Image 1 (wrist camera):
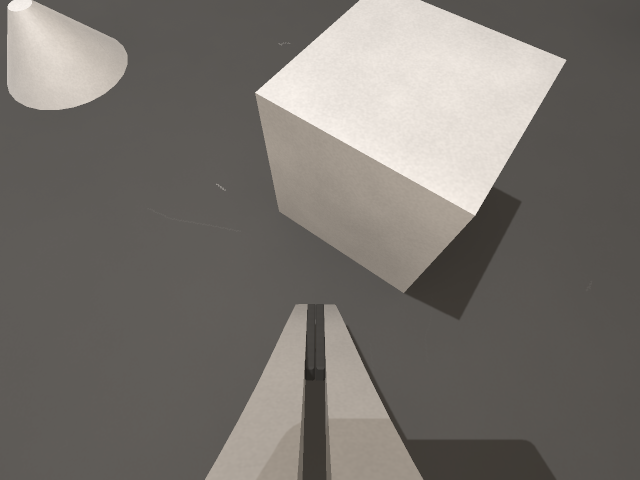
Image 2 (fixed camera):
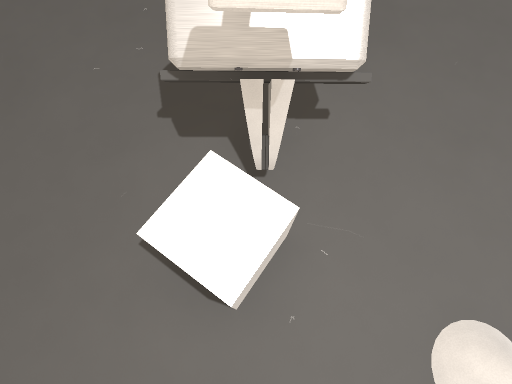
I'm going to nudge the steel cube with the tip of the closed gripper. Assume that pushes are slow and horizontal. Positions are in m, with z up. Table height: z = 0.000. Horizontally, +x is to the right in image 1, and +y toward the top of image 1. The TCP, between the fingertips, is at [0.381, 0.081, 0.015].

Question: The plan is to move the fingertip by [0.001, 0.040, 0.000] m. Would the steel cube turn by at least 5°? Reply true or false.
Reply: true
